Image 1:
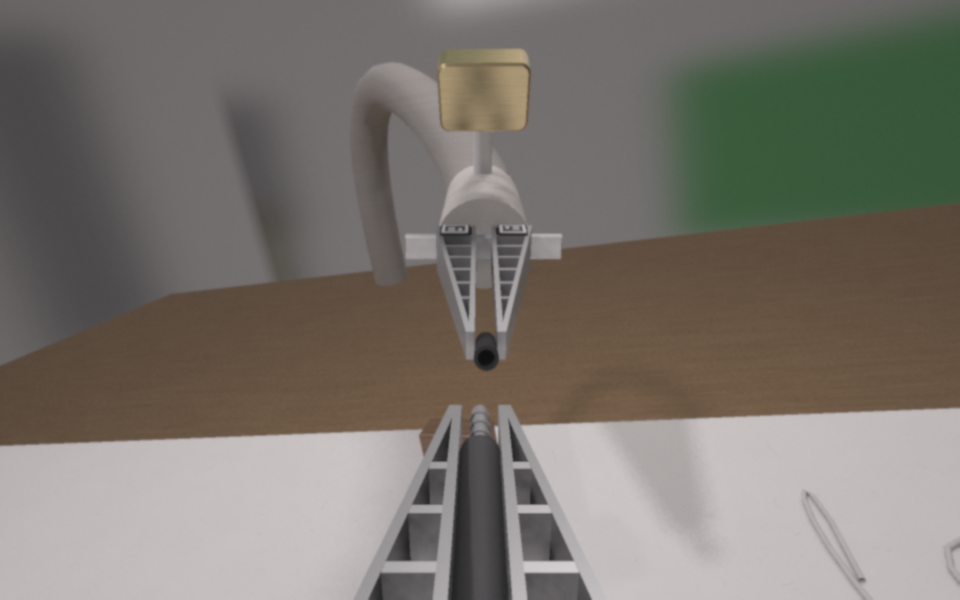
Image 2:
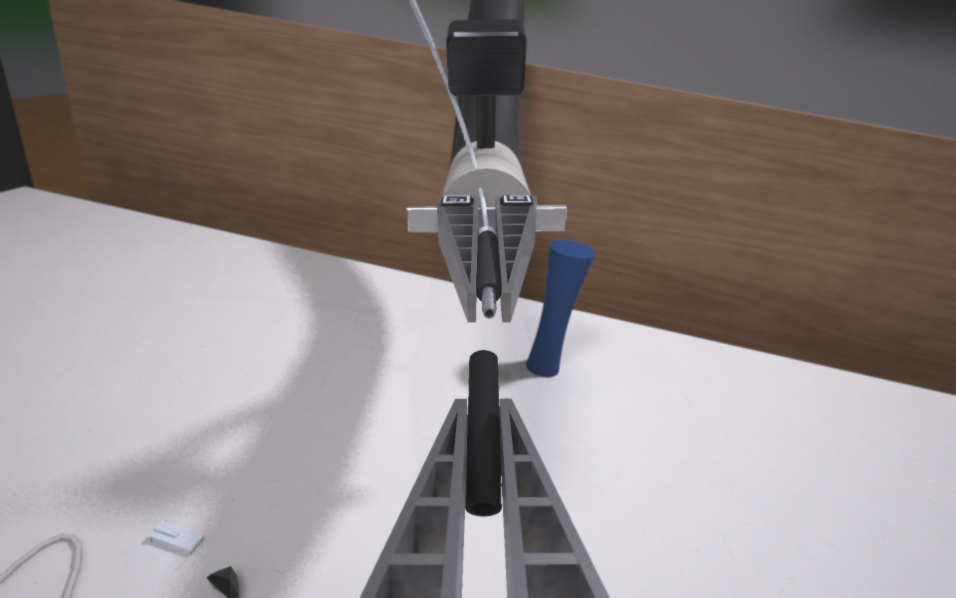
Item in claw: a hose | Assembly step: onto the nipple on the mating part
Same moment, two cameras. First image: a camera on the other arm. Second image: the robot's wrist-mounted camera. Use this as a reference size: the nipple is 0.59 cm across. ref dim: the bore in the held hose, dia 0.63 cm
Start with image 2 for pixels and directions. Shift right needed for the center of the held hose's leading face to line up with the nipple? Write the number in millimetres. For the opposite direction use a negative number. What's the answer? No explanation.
2.3

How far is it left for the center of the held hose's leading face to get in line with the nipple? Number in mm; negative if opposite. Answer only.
-2.3

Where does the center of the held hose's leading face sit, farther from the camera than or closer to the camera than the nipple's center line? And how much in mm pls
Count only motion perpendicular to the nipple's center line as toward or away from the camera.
0.9 mm closer

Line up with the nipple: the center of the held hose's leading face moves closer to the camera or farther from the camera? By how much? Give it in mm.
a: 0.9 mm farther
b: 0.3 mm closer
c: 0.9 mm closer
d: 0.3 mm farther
a

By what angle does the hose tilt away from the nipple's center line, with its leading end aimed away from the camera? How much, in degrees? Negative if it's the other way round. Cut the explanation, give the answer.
-18

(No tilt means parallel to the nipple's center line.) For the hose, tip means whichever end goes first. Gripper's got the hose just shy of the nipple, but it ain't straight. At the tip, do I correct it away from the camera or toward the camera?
Away

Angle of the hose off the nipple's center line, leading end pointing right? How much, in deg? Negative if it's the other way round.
0
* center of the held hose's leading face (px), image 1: (486, 358)
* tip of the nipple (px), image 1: (479, 411)
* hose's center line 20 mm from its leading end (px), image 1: (485, 350)
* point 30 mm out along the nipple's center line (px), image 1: (479, 365)
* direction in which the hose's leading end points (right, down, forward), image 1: [0.00, 0.04, -1.00]
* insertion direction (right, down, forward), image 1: [0.00, 0.34, -0.94]
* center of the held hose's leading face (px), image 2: (483, 358)
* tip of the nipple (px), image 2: (489, 313)
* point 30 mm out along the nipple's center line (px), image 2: (490, 354)
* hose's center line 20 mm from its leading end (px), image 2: (483, 410)
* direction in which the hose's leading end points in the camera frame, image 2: [0.01, -0.68, 0.73]
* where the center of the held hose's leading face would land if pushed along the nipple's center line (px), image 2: (483, 311)
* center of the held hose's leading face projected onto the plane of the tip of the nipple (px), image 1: (487, 409)
